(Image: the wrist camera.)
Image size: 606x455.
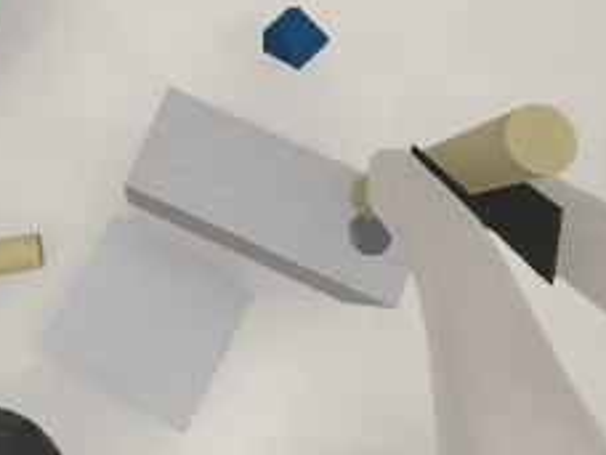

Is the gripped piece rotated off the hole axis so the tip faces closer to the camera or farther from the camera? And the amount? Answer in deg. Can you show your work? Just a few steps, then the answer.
If it were straight, the gripped piece would be seen about 18° from end-on
It's seen about 19° from end-on
Its rear end leans 19 - 18 = 1° farther from the camera, so its tip points closer to the camera
So: Closer, 1°

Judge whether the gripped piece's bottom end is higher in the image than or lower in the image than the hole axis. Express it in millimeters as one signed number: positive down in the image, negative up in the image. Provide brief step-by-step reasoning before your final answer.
Tip at (371,196), hole at (370,233)
Gap along the axis ≈ 1.5 mm
Pushed straight in, it lands at (369,196)
Its miss has a component of 35.6 px up in the image
Scale that way ≈ 4.54 px/mm
Offset = 35.6 / 4.54 = 7.8 mm
So: -7.8

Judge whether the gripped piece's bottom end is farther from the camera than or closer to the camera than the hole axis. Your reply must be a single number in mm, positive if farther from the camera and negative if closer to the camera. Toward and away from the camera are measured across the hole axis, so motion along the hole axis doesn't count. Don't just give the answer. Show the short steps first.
Tip at (371,196), hole at (370,233)
Gap along the axis ≈ 1.5 mm
Pushed straight in, it lands at (369,196)
Its miss has a component of 10.5 px farther from the camera
Scale that way ≈ 4.27 px/mm
Offset = 10.5 / 4.27 = 2.5 mm
So: +2.5

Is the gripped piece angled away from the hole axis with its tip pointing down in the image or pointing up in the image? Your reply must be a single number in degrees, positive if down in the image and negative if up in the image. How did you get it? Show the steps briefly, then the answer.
Tip at (371,196)
50 mm back along its center line: (466,164)
If it were straight, that would be at (464,162)
The difference has a component of 2.3 px down in the image
At about 6.37 px/mm, that's 2.3 / 6.37 = 0.4 mm
Its rear end leans asin(0.4 / 50) = 0° that way
So: 0
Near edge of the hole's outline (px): (350,239)
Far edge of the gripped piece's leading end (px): (390,190)
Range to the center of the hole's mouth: 17.5 cm
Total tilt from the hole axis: 0°
